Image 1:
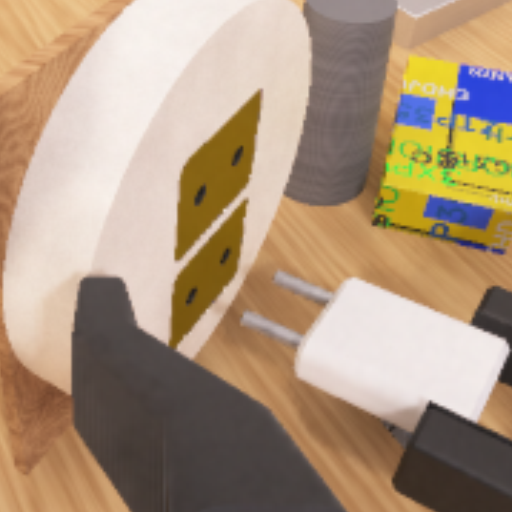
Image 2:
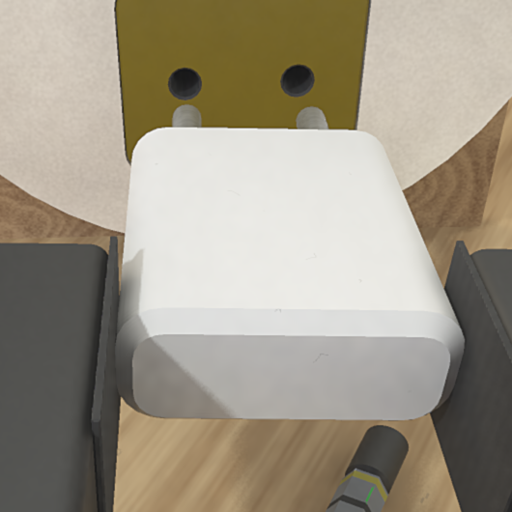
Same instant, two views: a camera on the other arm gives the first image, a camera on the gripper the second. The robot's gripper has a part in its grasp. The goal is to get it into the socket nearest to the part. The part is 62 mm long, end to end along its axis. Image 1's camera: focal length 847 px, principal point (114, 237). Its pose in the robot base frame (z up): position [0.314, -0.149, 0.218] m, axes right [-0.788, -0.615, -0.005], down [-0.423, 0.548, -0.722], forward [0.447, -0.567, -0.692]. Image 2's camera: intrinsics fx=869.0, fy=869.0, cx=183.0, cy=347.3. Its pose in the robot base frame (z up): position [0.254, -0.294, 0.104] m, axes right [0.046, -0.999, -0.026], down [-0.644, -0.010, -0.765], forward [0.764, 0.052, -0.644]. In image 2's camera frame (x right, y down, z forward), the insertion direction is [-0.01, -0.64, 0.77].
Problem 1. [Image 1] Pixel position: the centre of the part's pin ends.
(259, 296)

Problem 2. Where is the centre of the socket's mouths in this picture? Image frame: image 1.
(209, 275)

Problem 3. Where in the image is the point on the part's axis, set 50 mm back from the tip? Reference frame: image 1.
(438, 376)

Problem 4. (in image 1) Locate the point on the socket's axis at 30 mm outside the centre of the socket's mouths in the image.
(305, 321)

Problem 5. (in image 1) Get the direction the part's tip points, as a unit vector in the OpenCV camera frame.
[-0.82, -0.37, 0.44]

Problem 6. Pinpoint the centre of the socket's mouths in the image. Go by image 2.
(241, 82)

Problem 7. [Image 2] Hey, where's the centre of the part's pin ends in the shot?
(248, 117)

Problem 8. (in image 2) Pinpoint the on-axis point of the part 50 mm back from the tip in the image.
(278, 306)

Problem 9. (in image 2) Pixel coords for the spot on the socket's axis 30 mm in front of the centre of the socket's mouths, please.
(253, 168)

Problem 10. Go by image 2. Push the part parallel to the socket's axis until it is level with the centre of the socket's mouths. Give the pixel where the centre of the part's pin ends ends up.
(242, 76)

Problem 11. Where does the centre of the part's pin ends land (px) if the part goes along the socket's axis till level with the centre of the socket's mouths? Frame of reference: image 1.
(209, 272)

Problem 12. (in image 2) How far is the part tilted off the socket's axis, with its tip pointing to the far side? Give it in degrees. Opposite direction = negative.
2

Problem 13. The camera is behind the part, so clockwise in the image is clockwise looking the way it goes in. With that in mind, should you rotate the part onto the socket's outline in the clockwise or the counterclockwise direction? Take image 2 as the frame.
Rotate it in the counterclockwise direction.

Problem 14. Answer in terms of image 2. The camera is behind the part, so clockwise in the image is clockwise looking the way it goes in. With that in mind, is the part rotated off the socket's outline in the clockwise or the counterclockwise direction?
It's rotated off in the clockwise direction.

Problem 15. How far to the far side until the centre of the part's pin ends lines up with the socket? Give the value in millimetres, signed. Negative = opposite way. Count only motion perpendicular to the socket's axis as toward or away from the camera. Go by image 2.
1.0

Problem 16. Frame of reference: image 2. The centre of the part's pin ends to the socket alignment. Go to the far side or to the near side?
far side

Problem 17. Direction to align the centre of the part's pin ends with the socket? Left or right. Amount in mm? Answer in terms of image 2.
left, 0.3 mm

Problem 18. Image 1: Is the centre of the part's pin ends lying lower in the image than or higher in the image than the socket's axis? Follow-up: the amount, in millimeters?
higher, 0.9 mm

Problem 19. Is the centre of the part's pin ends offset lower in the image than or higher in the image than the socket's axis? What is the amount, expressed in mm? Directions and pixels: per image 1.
higher, 0.9 mm

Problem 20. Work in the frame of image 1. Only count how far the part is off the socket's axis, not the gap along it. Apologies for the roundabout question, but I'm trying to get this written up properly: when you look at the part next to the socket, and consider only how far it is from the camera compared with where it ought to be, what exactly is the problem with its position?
It's too close to the camera

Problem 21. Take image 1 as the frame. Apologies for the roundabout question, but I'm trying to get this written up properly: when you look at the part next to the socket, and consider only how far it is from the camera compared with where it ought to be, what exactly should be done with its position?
Move it farther from the camera
